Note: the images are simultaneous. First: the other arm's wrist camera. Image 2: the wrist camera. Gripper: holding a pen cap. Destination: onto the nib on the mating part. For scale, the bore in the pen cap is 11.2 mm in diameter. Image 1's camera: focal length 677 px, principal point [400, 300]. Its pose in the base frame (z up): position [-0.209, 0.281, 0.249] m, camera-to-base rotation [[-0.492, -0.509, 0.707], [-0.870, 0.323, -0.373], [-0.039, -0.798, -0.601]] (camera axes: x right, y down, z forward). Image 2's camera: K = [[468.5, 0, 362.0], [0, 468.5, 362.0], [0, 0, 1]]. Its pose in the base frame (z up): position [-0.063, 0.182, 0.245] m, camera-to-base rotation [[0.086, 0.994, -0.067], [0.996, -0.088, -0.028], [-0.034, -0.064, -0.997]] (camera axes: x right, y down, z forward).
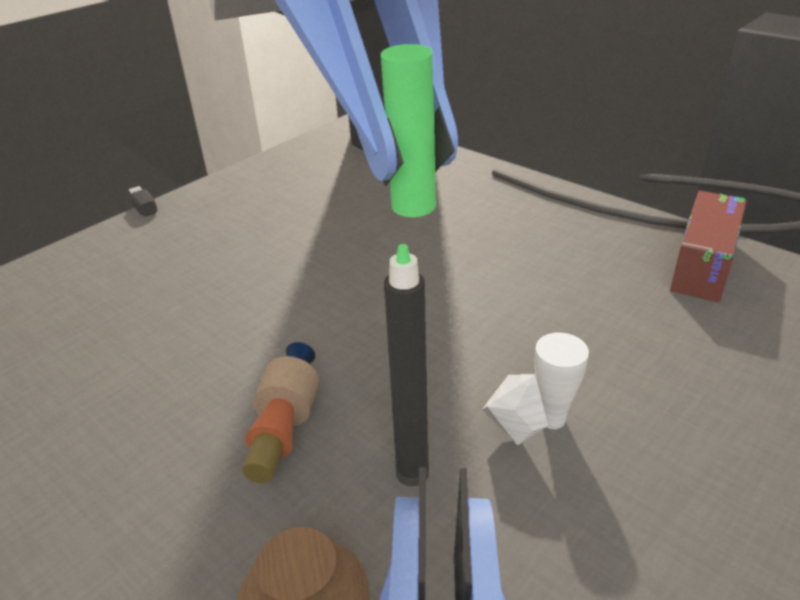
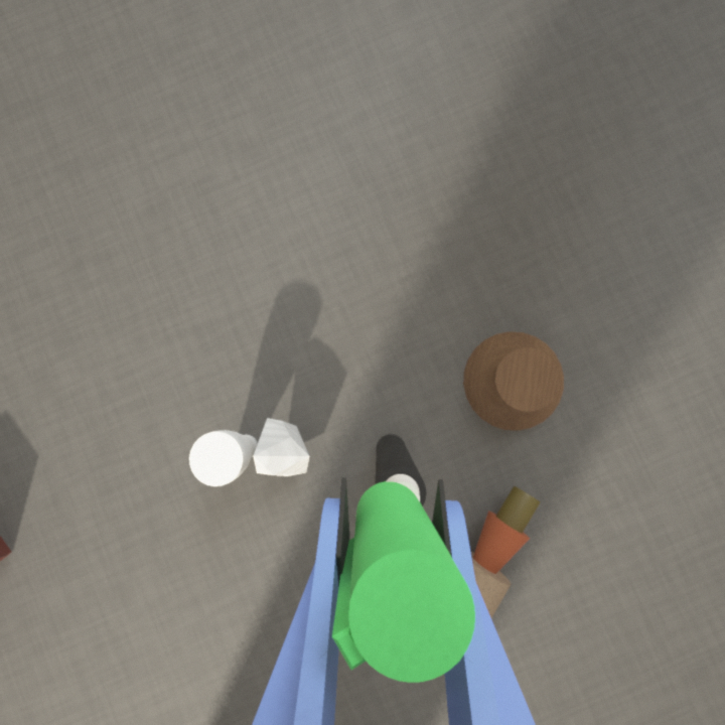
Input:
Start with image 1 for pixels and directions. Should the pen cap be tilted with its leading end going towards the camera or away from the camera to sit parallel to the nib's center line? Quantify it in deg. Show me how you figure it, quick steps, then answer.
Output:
If it were straight, the pen cap would be seen about 61° from end-on
It's seen about 59° from end-on
Its back end leans 61 - 59 = 2° towards the camera, so its leading end points away from the camera
=> 2° towards
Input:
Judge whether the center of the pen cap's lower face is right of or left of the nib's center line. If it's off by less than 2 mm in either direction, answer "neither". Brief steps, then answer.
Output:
Leading end at [413, 205], nib at [402, 246]
Gap along the axis ≈ 15.8 mm
Pushed straight on, it lands at [415, 245]
Its miss has a component of 12.3 px right
Scale that way ≈ 2.89 px/mm
Offset = 12.3 / 2.89 = 4.3 mm
=> Right
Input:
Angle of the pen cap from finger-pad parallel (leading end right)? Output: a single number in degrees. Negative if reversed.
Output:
2
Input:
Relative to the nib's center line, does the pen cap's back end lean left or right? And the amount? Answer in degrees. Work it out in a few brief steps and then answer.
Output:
Leading end at [413, 205]
50 mm back along its center line: [406, 55]
If it were straight, that would be at [409, 52]
The difference has a component of 2.6 px left
At about 3.48 px/mm, that's 2.6 / 3.48 = 0.7 mm
Its back end leans asin(0.7 / 50) = 1° that way, so its leading end points right
=> 1° left
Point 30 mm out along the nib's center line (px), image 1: [399, 167]
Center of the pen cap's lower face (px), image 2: [389, 514]
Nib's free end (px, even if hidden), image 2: [403, 504]
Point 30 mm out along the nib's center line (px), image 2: [411, 542]
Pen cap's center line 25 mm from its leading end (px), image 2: [396, 548]
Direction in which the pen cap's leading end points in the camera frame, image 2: [0.00, 0.09, 1.00]
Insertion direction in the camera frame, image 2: [0.03, 0.06, 1.00]
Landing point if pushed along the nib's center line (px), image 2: [387, 498]
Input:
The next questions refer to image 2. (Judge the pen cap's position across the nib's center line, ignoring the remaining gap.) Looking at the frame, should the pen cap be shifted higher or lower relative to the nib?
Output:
Lower
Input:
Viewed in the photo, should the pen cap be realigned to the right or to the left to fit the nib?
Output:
Right
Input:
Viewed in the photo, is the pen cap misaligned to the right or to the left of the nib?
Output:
Left
